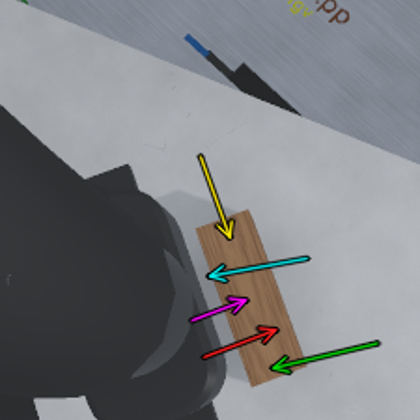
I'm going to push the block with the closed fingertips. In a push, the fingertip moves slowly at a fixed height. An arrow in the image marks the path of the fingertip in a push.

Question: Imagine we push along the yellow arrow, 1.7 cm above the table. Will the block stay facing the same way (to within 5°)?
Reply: Yes.

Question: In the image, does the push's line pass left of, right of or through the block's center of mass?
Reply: Through it

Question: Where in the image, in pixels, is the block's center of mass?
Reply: (252, 298)

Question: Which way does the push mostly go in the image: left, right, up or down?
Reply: down

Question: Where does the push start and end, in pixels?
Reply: From (200, 156) to (229, 237)
